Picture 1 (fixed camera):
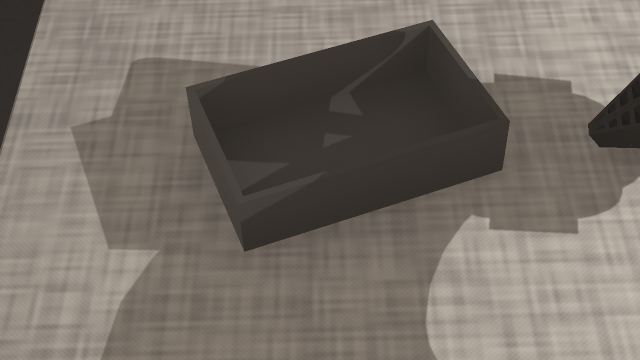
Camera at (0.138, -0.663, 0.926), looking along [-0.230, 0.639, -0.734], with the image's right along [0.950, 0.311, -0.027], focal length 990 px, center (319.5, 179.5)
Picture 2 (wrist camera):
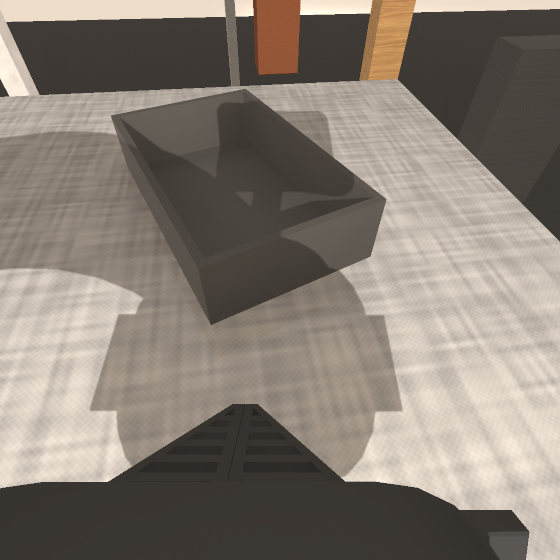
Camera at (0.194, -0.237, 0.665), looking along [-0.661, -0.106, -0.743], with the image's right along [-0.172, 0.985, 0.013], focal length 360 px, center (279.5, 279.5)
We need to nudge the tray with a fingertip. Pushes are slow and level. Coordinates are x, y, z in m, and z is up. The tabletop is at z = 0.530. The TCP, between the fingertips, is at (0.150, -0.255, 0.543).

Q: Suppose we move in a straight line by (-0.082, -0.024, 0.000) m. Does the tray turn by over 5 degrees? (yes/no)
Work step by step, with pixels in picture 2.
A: The push goes from (245, 419) to (236, 247).
In picture 2, it goes mostly up.
The center of mass is at (232, 190).
The push's line passes through the center of mass.
Pushing up, through the center of mass, slides it with almost no turn.
Answer: no
